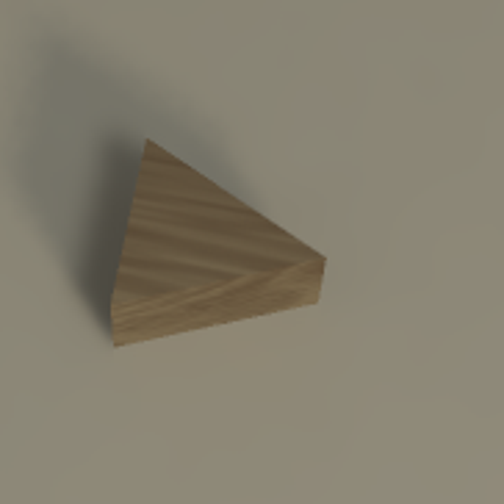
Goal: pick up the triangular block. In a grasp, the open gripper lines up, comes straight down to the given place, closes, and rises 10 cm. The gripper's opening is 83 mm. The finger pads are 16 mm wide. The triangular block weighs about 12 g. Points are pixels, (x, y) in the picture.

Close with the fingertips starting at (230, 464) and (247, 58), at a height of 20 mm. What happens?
It's held firmly, and lifts cleanly.
